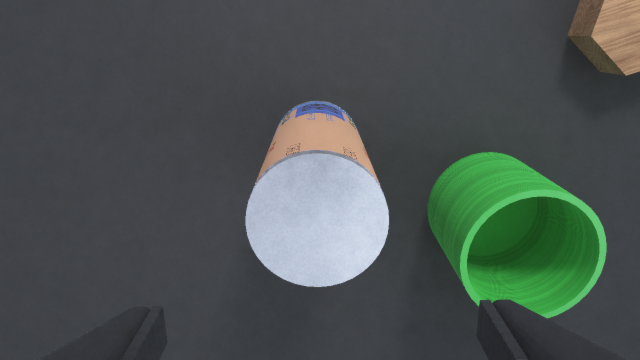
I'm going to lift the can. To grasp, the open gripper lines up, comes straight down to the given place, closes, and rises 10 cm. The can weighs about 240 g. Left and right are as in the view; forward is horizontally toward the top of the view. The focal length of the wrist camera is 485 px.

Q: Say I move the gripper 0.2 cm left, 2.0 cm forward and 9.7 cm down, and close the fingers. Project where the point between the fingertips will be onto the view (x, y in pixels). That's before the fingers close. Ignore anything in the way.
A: [314, 137]

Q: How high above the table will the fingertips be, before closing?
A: 11.1 cm

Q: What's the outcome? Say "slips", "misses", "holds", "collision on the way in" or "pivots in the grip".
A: slips

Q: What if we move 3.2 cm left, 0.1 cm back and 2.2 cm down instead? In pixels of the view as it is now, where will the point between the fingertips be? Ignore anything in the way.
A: [196, 274]
